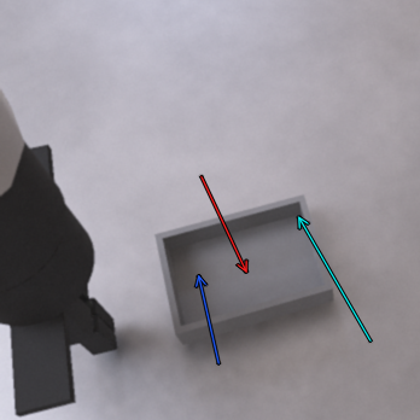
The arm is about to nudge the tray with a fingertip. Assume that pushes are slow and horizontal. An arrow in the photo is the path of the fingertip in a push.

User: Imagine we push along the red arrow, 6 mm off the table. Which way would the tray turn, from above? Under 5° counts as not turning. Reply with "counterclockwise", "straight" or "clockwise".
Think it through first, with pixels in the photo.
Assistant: The push goes from (201, 176) to (246, 271).
In the photo, it goes mostly down.
The center of mass is at (245, 269).
The push's line passes through the center of mass.
Pushing down, through the center of mass, slides it with almost no turn.
Answer: straight
